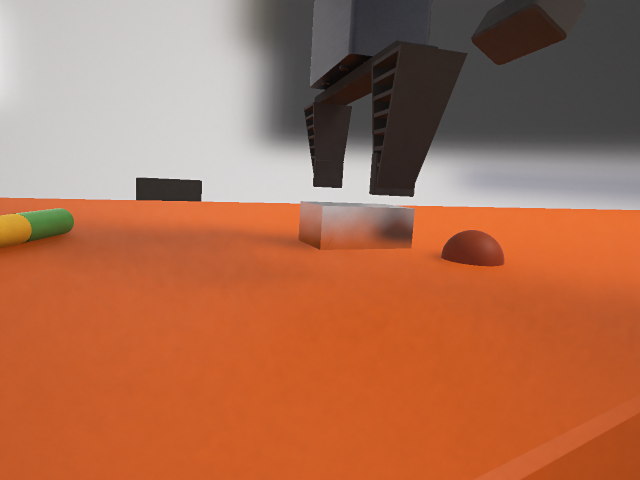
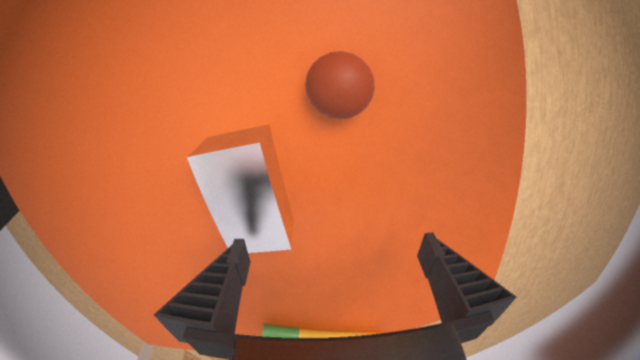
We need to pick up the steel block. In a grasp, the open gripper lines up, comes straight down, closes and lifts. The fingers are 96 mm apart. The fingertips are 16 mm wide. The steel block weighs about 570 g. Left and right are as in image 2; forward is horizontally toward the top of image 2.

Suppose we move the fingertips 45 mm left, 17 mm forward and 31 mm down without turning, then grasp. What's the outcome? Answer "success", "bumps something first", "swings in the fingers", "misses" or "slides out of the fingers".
success

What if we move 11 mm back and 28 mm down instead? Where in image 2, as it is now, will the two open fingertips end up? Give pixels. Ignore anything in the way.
(258, 231) and (403, 227)

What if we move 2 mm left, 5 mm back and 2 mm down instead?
(247, 253) and (413, 248)

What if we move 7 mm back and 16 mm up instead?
(244, 281) and (425, 274)

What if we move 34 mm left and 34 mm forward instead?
(174, 199) and (368, 197)

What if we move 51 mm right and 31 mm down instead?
(337, 214) and (468, 207)

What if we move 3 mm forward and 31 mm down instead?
(256, 212) and (405, 208)
